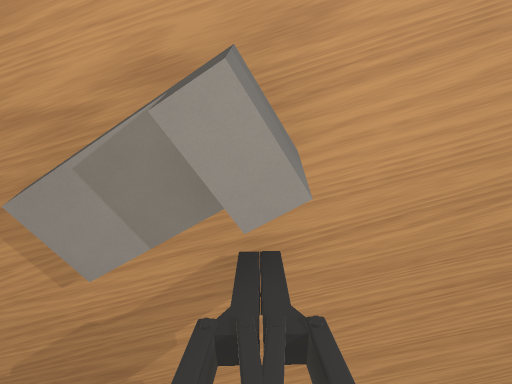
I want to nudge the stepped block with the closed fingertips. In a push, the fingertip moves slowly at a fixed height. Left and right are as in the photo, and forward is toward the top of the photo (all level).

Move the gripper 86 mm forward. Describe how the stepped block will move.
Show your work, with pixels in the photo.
The push goes from [259, 265] to [262, 94].
In the photo, it goes mostly up.
The center of mass is at [171, 170]. Projected to the push's height, it's at [174, 162].
The push's line passes right of the center of mass.
Pushing up, right of the center of mass, turns it counterclockwise.
Answer: It slides, and turns counterclockwise by about 45° (seen from above).
